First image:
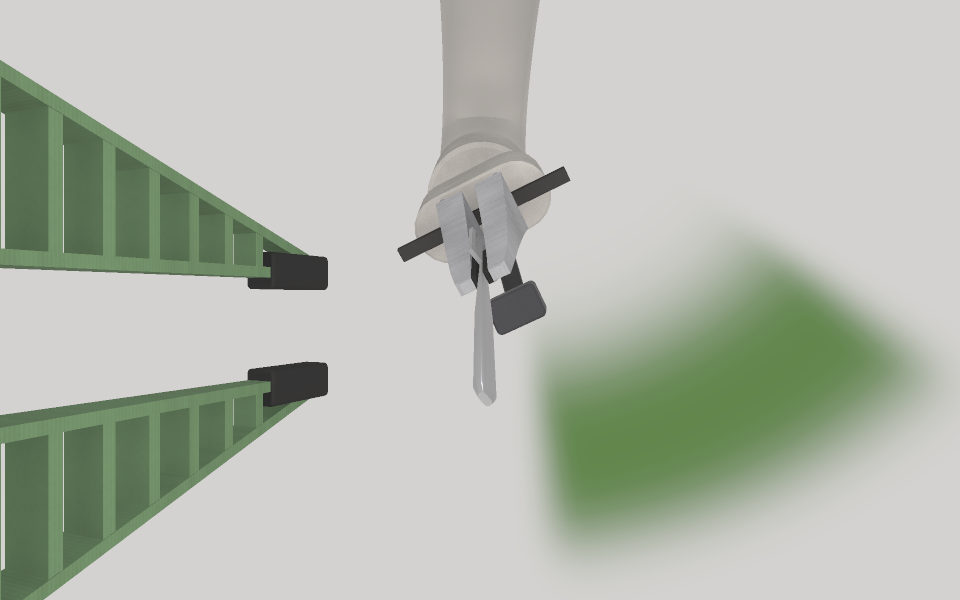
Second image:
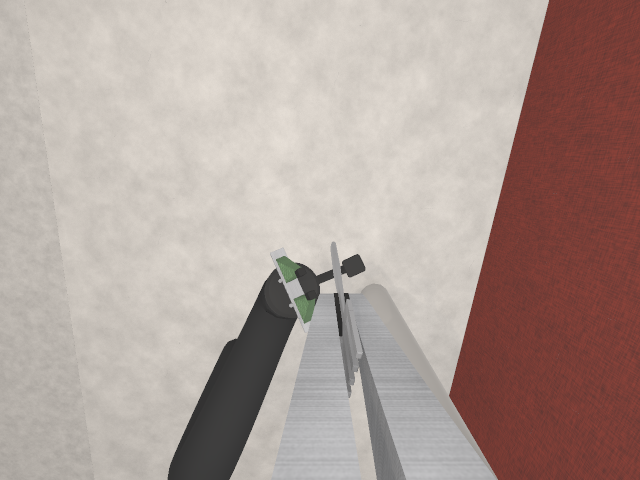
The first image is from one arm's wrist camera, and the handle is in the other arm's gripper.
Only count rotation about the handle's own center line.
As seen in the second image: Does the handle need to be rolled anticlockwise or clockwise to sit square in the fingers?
anticlockwise
